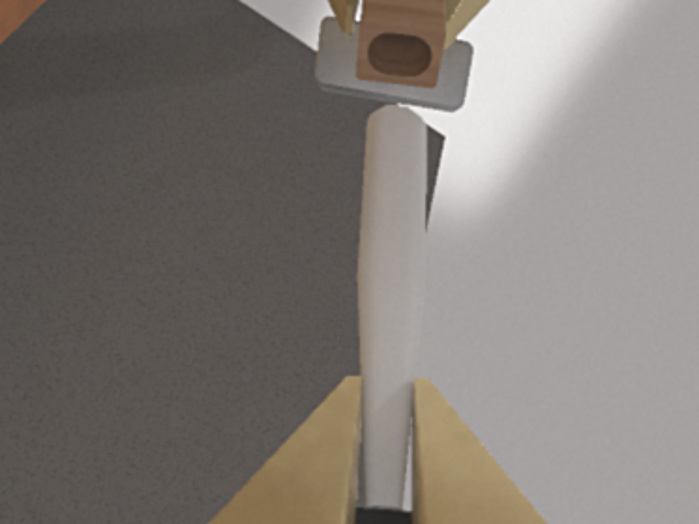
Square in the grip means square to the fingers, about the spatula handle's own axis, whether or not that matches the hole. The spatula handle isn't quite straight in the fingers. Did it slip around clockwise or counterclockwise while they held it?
It slipped around clockwise, 5 degrees.
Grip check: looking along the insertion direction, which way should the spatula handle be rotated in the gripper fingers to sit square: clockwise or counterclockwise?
Counterclockwise
